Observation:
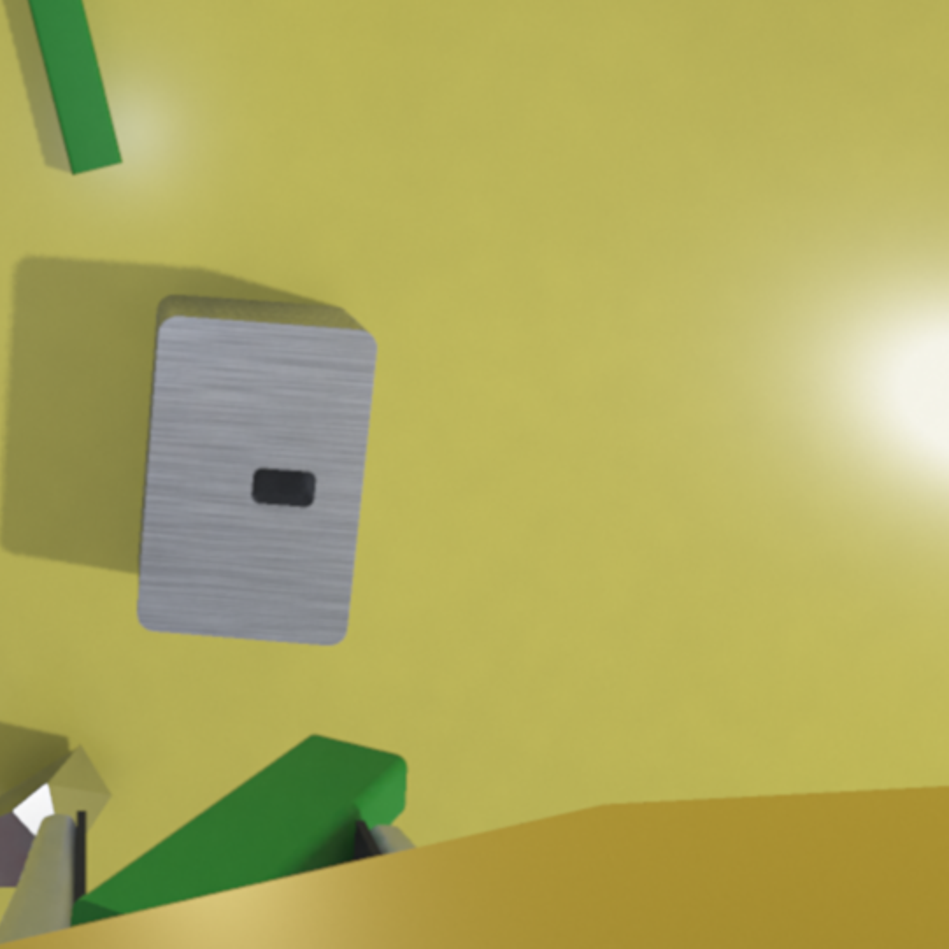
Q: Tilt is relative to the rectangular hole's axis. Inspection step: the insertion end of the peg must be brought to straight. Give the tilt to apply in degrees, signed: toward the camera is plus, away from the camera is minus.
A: 23°

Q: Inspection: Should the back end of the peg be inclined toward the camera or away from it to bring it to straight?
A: The back end should be inclined 23° away from the camera.

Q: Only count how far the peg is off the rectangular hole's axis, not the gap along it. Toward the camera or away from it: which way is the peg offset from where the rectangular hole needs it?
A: Toward

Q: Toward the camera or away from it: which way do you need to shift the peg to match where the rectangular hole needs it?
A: Away

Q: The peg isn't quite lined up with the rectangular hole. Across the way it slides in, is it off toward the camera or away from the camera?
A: toward

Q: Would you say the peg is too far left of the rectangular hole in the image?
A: Yes

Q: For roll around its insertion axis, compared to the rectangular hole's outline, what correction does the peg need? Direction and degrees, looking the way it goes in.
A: Clockwise 4°

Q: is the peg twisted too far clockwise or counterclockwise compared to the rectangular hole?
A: counterclockwise

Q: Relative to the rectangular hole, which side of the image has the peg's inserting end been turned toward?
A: Right

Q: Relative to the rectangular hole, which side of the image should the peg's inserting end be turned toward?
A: Left

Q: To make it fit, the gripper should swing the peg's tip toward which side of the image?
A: Left
